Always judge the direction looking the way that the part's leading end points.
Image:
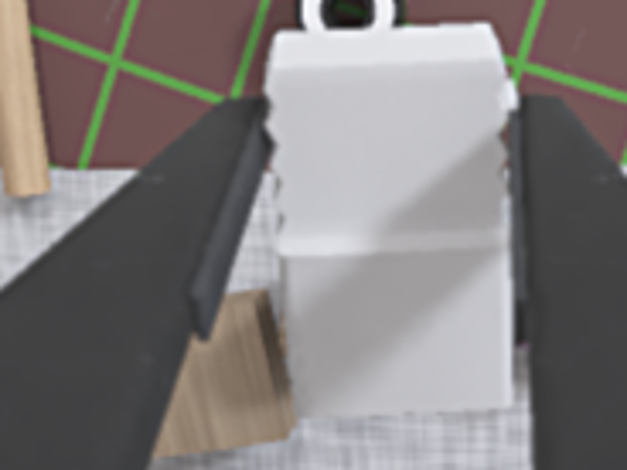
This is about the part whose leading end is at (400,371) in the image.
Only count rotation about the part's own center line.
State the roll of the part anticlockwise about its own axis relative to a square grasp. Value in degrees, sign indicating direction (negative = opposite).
5
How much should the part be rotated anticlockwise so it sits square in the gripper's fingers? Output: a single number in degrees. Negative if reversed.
-5
